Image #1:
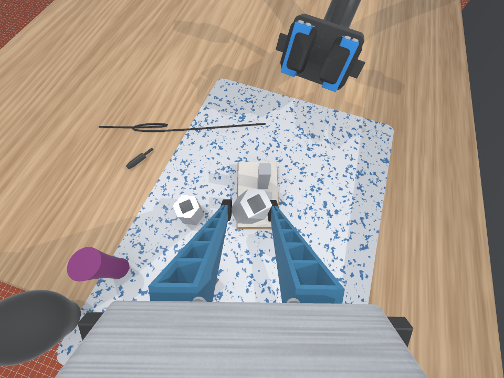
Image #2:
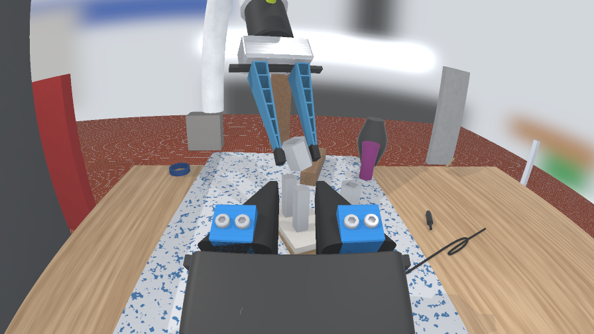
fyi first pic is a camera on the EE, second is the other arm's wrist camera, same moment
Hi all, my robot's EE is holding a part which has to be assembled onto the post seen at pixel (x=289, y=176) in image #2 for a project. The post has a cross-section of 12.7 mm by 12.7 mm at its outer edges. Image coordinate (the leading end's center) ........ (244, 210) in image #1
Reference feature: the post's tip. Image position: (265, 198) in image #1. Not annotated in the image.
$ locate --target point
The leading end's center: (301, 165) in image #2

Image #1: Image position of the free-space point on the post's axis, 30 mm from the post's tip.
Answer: (268, 188)
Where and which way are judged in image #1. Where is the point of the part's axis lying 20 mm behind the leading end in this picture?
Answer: (252, 206)
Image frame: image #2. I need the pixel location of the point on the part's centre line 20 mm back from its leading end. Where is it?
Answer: (296, 149)
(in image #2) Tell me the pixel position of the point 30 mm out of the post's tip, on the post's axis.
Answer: (289, 148)
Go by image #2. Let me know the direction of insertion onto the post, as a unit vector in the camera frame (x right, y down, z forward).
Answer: [-0.03, 0.94, 0.34]
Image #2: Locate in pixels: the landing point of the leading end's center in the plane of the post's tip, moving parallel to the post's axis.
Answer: (301, 169)
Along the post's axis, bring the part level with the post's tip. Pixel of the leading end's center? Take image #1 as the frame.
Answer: (244, 211)
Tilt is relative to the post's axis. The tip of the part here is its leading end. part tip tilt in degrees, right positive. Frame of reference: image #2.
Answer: 19
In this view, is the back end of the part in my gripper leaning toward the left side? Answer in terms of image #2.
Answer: Yes
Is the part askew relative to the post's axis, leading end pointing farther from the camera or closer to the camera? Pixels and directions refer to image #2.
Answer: Farther
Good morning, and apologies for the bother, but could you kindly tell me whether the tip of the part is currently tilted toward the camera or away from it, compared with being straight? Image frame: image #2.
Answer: Away
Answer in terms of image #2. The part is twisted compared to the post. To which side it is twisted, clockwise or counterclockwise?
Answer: Counterclockwise
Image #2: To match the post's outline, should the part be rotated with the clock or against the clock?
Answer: with
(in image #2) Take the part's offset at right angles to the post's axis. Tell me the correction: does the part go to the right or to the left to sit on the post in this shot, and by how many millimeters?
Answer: To the left, 13.3 millimeters
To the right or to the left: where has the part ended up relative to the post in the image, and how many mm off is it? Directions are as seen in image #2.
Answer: To the right, 13.3 mm
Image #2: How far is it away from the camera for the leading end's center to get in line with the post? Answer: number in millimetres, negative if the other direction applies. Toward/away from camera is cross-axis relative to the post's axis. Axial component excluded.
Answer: -21.1
